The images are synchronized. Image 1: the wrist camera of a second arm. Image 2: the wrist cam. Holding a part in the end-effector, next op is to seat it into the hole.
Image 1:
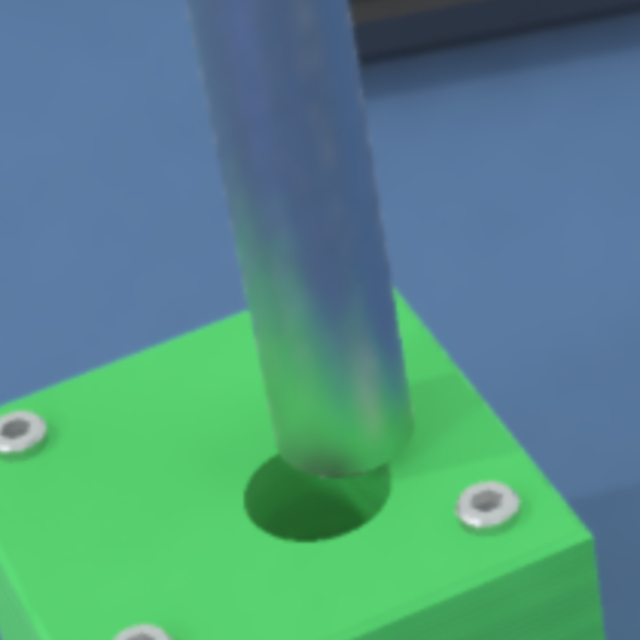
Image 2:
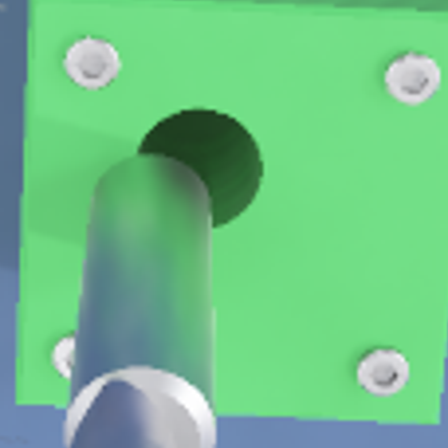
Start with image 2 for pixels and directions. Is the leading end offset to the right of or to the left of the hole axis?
Left
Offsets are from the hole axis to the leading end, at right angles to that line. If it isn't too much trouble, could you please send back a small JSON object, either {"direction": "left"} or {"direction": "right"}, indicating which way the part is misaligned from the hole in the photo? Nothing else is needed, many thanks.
{"direction": "left"}
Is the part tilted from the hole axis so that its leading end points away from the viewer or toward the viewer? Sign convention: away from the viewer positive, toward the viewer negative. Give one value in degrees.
-1
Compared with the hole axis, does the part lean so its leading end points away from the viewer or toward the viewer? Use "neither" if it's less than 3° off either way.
neither
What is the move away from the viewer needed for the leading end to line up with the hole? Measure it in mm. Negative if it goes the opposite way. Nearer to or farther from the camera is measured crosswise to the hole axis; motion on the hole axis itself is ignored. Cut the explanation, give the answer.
-3.0
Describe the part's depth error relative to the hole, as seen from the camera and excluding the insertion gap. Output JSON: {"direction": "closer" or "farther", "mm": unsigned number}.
{"direction": "farther", "mm": 3.0}
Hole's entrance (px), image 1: (317, 490)
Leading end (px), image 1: (346, 441)
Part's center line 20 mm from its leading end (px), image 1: (306, 220)
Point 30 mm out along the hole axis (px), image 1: (246, 154)
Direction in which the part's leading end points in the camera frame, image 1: [0.12, 0.74, 0.66]
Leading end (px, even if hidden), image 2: (150, 206)
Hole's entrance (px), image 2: (198, 169)
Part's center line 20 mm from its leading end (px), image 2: (146, 303)
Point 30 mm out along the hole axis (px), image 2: (208, 308)
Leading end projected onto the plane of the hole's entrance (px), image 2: (150, 205)
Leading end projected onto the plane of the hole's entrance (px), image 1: (347, 444)
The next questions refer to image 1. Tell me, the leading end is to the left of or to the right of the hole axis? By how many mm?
Right, 2.8 mm
